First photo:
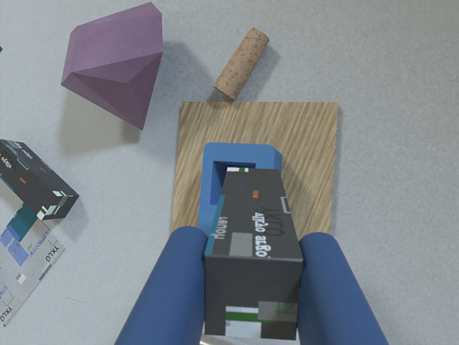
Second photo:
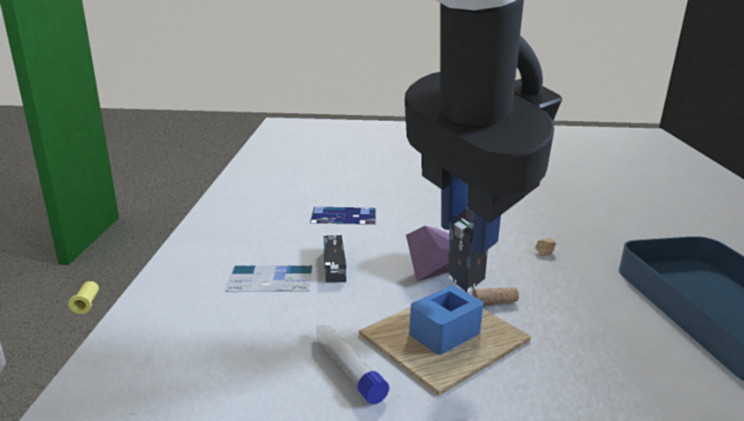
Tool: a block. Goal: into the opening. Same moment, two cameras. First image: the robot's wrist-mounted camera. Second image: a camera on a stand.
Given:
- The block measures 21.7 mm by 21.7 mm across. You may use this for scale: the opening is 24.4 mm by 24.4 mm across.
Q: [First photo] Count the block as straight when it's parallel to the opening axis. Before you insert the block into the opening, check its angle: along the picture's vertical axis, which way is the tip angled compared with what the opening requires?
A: Up
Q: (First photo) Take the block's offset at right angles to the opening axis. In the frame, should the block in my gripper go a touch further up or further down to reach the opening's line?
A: up
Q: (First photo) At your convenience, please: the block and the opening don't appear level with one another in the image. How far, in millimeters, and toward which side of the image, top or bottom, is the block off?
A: Toward the bottom, 4.1 mm
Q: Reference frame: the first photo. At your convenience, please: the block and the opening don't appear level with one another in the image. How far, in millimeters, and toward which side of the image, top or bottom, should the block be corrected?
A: Toward the top, 4.1 mm
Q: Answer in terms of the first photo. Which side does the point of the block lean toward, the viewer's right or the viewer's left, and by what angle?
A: The viewer's left, 12°
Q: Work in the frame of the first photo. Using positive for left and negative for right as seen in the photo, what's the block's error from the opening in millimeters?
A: -18.4 mm
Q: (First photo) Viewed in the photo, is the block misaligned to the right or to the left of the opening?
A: Right
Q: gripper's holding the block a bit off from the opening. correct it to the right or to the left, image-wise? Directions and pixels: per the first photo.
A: to the left
